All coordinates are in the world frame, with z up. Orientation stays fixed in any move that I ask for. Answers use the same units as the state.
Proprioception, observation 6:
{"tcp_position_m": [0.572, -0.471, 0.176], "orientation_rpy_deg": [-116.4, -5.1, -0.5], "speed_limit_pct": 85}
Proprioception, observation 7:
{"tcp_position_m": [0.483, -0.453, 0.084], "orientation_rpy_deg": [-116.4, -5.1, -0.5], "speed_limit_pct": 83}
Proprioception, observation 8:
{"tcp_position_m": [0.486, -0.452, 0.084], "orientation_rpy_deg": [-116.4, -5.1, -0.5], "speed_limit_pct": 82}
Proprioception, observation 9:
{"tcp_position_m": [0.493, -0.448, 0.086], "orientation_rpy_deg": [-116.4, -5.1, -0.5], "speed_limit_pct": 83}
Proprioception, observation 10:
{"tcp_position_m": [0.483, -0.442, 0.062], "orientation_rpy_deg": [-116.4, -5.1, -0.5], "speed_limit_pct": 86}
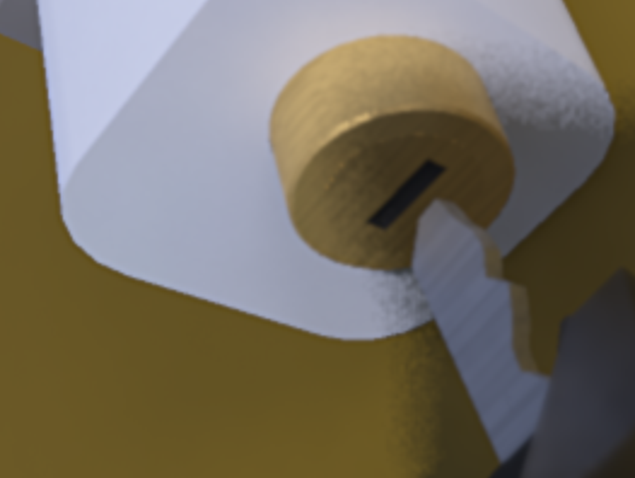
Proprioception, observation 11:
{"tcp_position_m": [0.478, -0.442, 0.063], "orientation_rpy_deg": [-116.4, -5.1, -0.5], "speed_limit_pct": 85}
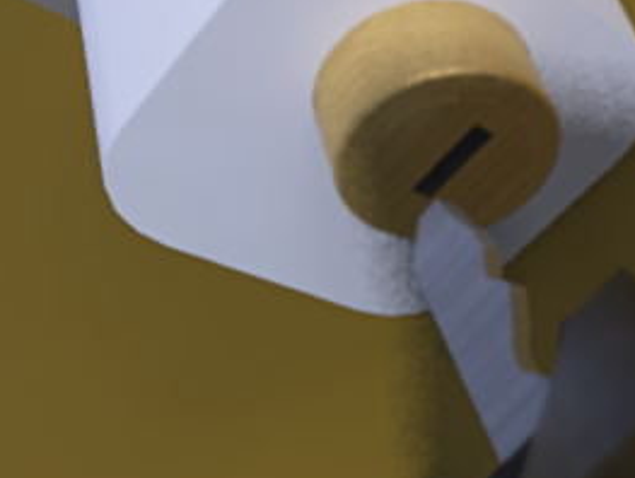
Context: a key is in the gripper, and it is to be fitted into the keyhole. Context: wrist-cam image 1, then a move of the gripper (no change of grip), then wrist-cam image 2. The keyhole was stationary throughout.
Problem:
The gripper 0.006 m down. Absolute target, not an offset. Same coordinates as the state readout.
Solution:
[0.478, -0.442, 0.057]
